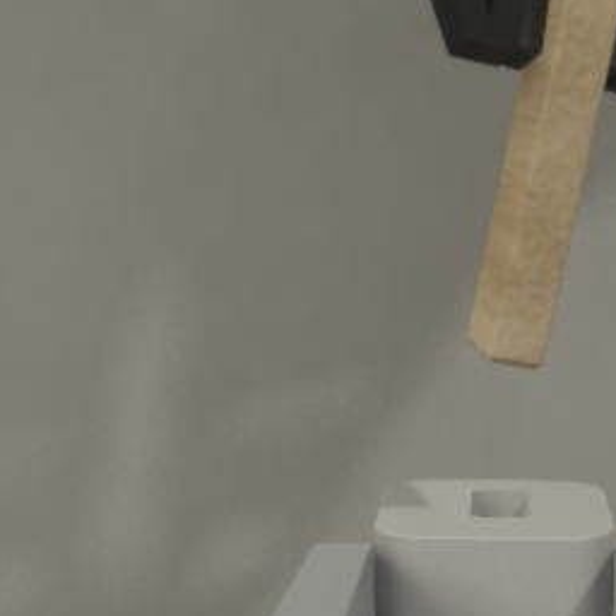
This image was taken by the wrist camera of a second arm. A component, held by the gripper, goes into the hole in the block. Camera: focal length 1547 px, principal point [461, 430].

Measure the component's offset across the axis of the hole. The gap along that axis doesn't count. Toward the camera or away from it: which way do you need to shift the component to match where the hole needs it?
Away
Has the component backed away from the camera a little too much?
No
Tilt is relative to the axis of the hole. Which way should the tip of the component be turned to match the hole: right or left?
Right
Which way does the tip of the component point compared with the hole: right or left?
Left
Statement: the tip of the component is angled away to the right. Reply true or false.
false
